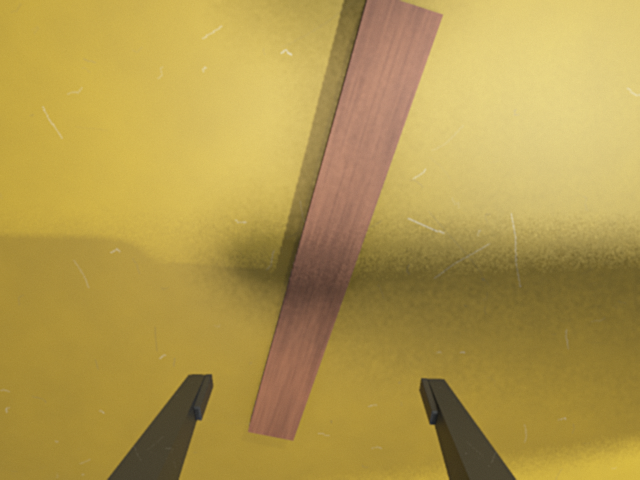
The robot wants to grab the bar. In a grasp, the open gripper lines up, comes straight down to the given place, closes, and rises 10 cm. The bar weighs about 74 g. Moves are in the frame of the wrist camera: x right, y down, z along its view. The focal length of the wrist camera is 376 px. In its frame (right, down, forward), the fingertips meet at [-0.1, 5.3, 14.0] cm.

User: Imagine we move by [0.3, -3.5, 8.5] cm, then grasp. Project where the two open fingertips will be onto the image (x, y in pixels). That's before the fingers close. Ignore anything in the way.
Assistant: [257, 268] and [386, 271]

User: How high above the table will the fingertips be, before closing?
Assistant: 0.6 cm

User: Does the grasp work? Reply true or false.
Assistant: true

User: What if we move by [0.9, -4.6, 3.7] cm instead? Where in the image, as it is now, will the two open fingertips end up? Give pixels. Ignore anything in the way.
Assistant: [255, 252] and [418, 255]

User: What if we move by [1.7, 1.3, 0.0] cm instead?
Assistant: [258, 413] and [464, 416]

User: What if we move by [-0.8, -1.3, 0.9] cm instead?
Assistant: [200, 339] and [394, 342]

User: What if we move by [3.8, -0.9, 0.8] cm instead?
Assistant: [316, 349] and [511, 353]

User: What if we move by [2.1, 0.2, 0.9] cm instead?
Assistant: [273, 376] and [467, 379]

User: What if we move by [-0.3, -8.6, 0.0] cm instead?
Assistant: [205, 149] and [412, 153]

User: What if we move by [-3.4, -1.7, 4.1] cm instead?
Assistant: [166, 311] and [325, 314]
